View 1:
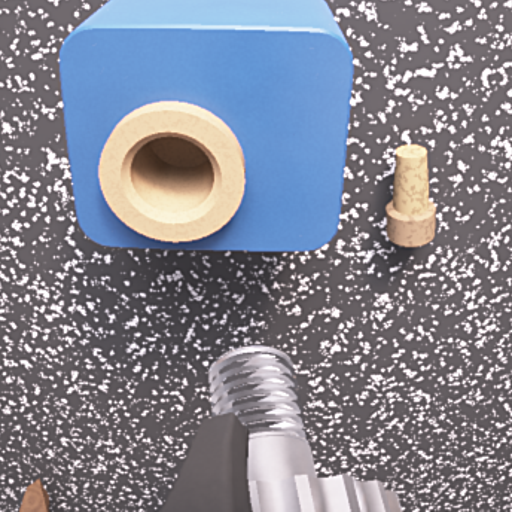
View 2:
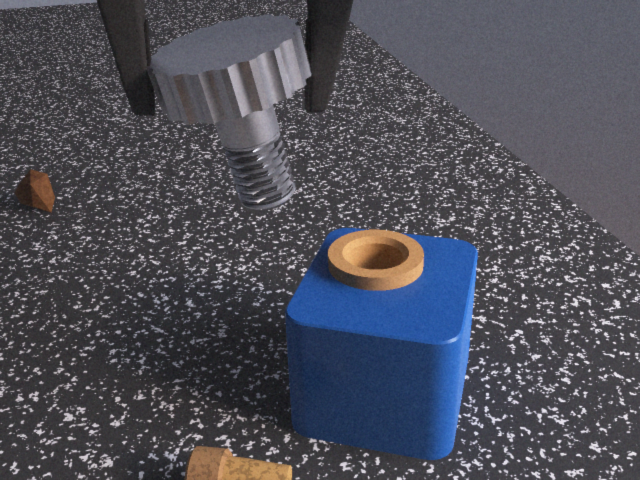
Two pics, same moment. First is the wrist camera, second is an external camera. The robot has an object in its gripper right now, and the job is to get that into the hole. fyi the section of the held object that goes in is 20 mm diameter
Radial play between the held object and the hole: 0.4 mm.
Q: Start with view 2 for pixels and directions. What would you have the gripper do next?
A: Tilt the object's rear end 11 degrees to the right and 4 degrees further from the camera, pivoting on its tip. Move the object 38 mm to the right and 10 mm further from the camera. Then push it straight in.
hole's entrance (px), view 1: [170, 179]
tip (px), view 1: [250, 369]
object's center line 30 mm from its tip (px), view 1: [269, 487]
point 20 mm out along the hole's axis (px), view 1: [158, 223]
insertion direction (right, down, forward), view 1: [-0.07, -0.43, 0.90]
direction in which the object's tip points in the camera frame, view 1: [-0.18, -0.57, 0.80]
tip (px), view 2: [268, 195]
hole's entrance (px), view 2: [375, 252]
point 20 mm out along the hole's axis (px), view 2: [376, 204]
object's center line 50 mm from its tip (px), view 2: [226, 55]
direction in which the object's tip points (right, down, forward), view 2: [0.22, 0.81, 0.54]
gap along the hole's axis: 29 mm
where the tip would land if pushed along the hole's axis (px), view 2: [273, 268]
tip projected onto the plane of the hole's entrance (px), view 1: [251, 291]
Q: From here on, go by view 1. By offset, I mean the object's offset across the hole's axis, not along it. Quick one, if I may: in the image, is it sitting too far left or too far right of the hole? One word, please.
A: right
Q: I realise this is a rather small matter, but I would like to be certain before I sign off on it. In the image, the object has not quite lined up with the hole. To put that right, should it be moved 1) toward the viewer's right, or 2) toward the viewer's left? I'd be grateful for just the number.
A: 2
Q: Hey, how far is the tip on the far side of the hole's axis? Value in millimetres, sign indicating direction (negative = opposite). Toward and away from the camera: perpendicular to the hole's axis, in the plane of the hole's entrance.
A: 31
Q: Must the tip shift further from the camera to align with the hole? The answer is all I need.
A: no
